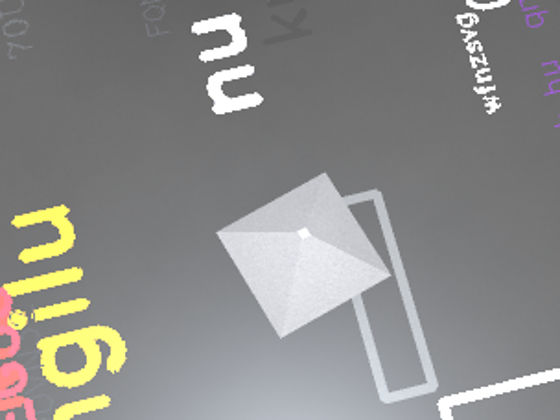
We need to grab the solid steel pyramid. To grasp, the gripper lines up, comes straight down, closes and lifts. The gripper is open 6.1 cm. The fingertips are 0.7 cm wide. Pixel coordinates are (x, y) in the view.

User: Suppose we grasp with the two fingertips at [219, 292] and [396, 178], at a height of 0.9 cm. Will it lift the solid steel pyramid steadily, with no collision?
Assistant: No
